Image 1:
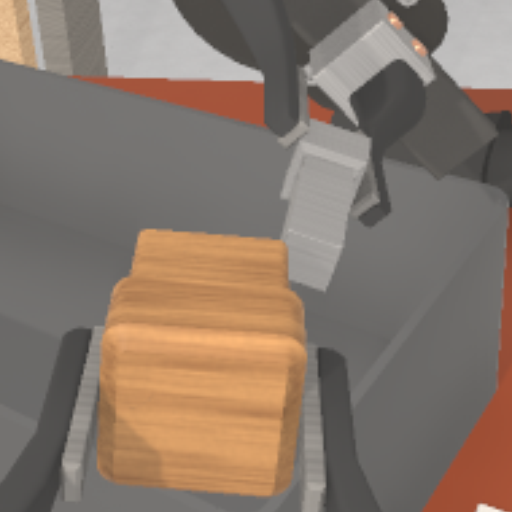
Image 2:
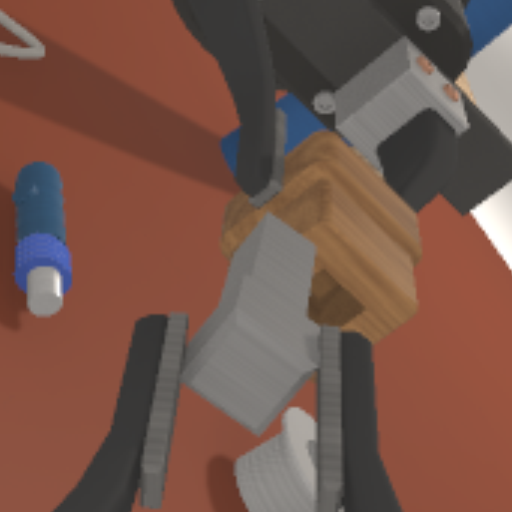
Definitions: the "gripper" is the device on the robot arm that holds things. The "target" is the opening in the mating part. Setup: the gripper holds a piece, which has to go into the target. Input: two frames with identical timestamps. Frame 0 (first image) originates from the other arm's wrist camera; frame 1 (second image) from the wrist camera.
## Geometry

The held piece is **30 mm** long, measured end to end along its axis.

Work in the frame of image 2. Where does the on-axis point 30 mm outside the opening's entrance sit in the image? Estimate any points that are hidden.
(322, 474)

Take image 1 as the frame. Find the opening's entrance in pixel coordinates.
(208, 296)

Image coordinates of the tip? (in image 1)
(307, 261)

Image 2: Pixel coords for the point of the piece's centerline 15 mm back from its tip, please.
(262, 307)

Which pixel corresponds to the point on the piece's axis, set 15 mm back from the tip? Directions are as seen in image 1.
(319, 201)

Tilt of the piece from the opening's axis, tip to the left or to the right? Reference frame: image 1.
Left

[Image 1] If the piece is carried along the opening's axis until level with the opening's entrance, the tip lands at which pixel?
(308, 281)

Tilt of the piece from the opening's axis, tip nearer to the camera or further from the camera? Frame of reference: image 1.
Further

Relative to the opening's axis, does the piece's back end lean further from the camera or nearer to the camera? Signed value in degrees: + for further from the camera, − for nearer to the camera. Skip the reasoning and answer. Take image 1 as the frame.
-1.9

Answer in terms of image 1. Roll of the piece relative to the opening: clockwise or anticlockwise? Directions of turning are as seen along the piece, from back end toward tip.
Anticlockwise

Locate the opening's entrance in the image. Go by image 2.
(321, 306)

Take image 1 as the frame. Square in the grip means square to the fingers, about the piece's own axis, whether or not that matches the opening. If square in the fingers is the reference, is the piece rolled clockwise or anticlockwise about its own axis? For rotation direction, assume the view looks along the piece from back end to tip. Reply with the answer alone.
Clockwise

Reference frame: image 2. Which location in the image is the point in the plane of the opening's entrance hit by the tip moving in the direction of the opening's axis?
(276, 229)

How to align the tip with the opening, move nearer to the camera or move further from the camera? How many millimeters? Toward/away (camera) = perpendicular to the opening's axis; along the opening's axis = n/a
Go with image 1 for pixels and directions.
2.4 mm further

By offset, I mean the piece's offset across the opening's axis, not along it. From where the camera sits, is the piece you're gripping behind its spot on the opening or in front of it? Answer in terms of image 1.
In front

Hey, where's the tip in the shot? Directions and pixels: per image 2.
(274, 249)

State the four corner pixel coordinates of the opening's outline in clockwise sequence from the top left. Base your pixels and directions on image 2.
(275, 304), (323, 267), (366, 308), (318, 344)

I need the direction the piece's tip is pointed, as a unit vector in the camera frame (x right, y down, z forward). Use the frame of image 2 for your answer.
[0.12, -0.26, 0.96]

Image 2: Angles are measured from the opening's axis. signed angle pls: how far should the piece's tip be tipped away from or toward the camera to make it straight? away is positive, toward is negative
-7.6°

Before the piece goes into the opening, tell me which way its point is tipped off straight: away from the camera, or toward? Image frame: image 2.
Away
